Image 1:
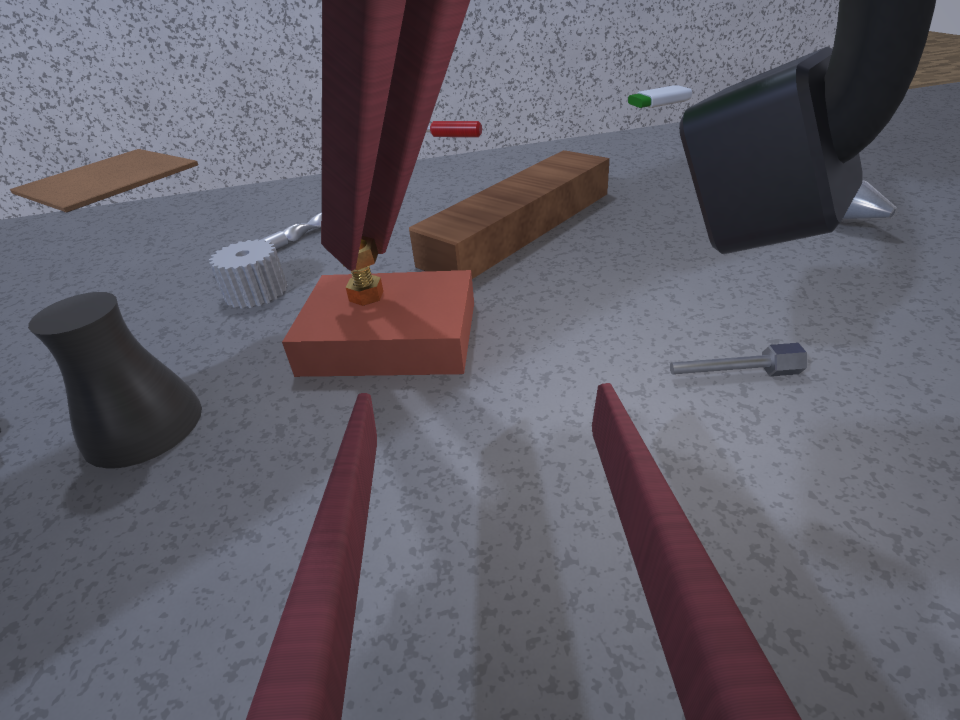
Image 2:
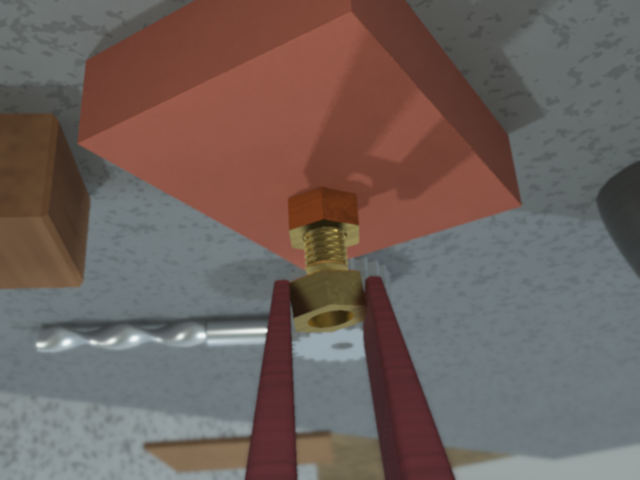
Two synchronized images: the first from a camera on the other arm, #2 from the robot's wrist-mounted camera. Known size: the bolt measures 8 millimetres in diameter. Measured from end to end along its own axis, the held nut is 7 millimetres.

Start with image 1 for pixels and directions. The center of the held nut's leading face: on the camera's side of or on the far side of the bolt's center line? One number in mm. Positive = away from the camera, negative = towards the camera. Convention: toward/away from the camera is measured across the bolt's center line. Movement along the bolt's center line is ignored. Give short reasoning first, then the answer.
Image 1: leading end at x=361, y=260, bolt at x=359, y=266
Image 2: leading end at x=324, y=283, bolt at x=327, y=271
Let g be the gap along the axis, d the offset away from image 1's camera, and s the offset to the right in image 1
s ≈ 1.2 mm
In image 1 it looks 2.3 mm out along the axis: 0.9 g + 0.44 d = 2.3
In image 2 it looks -0.6 mm across the axis (right is positive): -0.64 d - 0.76 s = -0.6
Solving: g = 2.8 mm, d = -0.5 mm
=> -0.5
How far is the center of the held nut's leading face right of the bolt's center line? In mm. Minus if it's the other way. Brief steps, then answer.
Leading end at x=361, y=260, bolt at x=359, y=266
Gap along the axis ≈ 2.8 mm
Pushed straight on, it lands at x=362, y=266
Its miss has a component of 3.0 px right
Scale that way ≈ 2.56 px/mm
Offset = 3.0 / 2.56 = 1.2 mm
=> 1.2
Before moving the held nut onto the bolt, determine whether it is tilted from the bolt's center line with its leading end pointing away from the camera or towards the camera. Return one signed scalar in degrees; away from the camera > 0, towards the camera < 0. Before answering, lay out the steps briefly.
Leading end at x=361, y=260
10 mm back along its center line: x=353, y=238
If it were straight, that would be at x=355, y=236
The difference has a component of 0.7 px towards the camera
At about 1.07 px/mm, that's 0.7 / 1.07 = 0.7 mm
Its back end leans asin(0.7 / 10) = 4° that way, so its leading end points away from the camera
=> 4
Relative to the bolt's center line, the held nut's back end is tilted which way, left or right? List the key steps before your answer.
Leading end at x=361, y=260
10 mm back along its center line: x=353, y=238
If it were straight, that would be at x=355, y=236
The difference has a component of 2.3 px left
At about 2.66 px/mm, that's 2.3 / 2.66 = 0.9 mm
Its back end leans asin(0.9 / 10) = 5° that way, so its leading end points right
=> Left
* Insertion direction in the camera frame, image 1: [0.07, 0.79, 0.61]
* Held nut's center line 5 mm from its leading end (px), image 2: x=329, y=309
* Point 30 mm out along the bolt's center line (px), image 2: x=337, y=438
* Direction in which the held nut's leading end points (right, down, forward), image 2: [-0.17, -0.89, 0.43]
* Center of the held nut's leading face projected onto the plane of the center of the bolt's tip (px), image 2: x=323, y=269
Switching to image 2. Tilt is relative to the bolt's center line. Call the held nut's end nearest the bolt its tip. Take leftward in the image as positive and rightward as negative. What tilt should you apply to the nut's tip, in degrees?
-6°
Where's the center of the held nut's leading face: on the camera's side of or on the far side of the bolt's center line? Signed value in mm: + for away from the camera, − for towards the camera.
-1.1
